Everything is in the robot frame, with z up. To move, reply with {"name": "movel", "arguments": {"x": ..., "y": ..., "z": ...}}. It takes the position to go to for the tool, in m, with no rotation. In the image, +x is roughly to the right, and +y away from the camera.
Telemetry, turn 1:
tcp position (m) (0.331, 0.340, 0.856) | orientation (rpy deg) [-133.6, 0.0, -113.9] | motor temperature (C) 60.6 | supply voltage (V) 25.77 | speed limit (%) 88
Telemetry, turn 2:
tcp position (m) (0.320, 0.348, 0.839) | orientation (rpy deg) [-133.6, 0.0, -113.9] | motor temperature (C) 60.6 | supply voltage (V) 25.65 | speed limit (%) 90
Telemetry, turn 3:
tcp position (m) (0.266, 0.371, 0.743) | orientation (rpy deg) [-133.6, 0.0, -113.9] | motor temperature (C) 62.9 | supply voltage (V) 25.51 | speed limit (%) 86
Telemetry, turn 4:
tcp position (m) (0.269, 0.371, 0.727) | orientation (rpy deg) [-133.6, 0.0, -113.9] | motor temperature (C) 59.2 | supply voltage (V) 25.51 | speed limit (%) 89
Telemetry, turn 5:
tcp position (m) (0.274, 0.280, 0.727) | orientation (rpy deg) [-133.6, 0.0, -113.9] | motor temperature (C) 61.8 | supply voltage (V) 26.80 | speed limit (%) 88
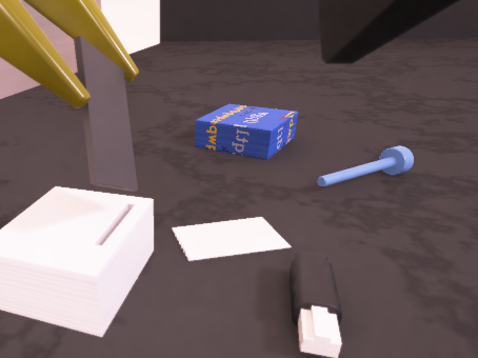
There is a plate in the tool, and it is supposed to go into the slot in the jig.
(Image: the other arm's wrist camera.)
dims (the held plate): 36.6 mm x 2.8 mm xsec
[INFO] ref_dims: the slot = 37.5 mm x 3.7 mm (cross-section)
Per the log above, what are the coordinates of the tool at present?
(0.274, 0.280, 0.727)
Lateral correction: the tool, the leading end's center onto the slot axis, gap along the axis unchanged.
{"name": "movel", "arguments": {"x": 0.273, "y": 0.287, "z": 0.727}}
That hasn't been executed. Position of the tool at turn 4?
(0.269, 0.371, 0.727)
